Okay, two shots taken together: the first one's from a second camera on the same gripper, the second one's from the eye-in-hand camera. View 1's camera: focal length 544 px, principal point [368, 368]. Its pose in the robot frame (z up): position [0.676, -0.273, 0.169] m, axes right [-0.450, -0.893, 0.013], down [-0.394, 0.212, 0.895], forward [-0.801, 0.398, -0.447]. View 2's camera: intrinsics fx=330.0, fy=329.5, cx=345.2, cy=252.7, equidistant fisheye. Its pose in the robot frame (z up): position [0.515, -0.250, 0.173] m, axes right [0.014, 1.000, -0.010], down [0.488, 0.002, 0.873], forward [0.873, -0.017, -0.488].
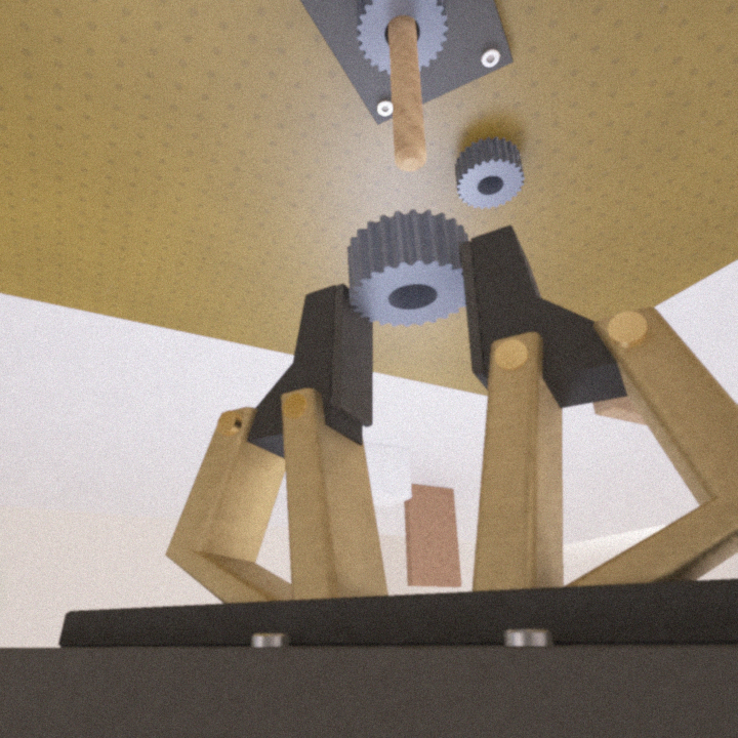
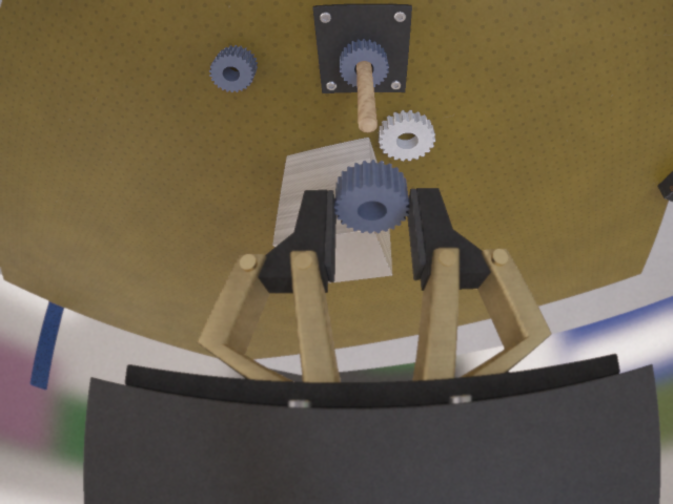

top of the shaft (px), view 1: [410, 164]
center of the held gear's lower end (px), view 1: [407, 249]
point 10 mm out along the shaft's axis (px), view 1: [413, 198]
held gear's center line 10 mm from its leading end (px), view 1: [412, 293]
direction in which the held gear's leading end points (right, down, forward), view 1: [-0.06, -0.92, 0.39]
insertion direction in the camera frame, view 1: [-0.01, -0.89, 0.45]
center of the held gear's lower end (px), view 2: [371, 186]
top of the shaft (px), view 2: [367, 128]
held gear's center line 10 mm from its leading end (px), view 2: [372, 209]
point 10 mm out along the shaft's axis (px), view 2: [368, 145]
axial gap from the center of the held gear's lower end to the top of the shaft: 25.9 mm
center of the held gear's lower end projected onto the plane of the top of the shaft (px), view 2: [368, 135]
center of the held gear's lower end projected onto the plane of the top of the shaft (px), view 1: [402, 152]
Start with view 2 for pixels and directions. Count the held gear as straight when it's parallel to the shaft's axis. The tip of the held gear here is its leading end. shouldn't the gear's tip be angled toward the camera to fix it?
yes
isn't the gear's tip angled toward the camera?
no
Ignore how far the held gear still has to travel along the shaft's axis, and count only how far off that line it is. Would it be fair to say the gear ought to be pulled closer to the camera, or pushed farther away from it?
pulled
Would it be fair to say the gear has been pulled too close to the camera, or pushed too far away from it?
pushed
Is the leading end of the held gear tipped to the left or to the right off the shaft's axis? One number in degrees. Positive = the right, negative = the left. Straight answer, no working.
1
